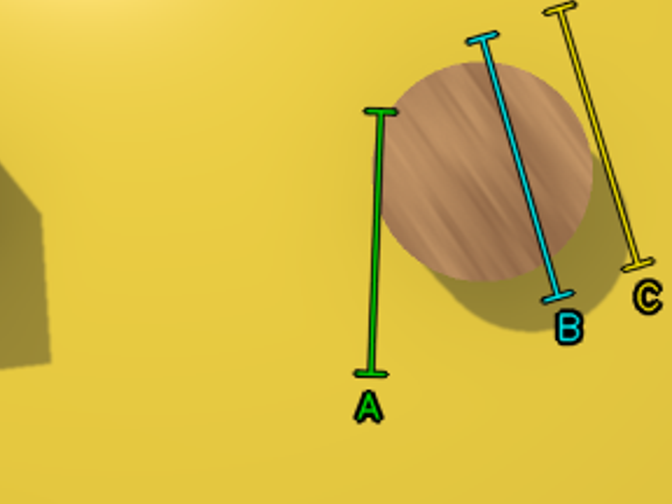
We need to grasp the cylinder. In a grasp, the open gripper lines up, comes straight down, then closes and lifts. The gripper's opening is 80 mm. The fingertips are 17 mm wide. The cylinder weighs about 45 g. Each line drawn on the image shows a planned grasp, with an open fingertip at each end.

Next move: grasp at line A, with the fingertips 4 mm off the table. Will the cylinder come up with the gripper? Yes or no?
No
